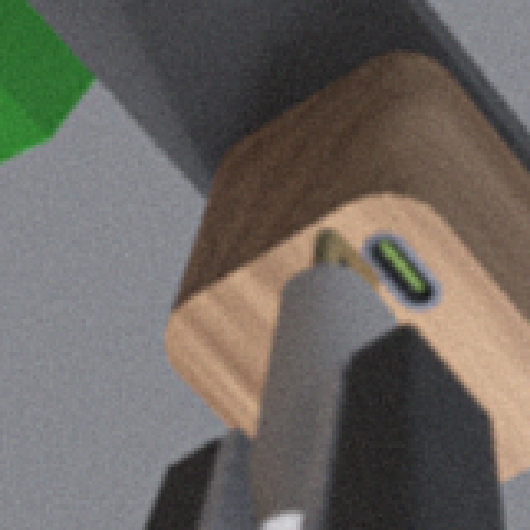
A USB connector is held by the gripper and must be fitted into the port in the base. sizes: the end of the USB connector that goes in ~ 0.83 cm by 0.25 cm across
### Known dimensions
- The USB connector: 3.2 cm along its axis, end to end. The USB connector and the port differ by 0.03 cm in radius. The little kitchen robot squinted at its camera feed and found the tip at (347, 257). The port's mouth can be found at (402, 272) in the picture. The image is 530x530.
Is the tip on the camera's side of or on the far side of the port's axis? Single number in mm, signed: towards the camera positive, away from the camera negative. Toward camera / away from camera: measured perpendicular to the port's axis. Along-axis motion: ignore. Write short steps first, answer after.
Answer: Tip at (347, 257), port at (402, 272)
Gap along the axis ≈ 7.5 mm
Pushed straight in, it lands at (354, 210)
Its miss has a component of 56.7 px towards the camera
Scale that way ≈ 8.4 px/mm
Offset = 56.7 / 8.4 = 6.8 mm
Final answer: 6.8
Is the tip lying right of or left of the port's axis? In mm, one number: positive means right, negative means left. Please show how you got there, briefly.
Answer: Tip at (347, 257), port at (402, 272)
Gap along the axis ≈ 7.5 mm
Pushed straight in, it lands at (354, 210)
Its miss has a component of 54.4 px left
Scale that way ≈ 10.01 px/mm
Offset = 54.4 / 10.01 = 5.4 mm
Final answer: -5.4
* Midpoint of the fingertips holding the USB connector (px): (328, 447)
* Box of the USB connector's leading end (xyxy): [315, 226, 379, 286]
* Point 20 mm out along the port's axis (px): (389, 417)
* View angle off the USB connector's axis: 41 degrees
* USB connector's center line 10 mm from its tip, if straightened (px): (336, 328)
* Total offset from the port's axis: 8.7 mm
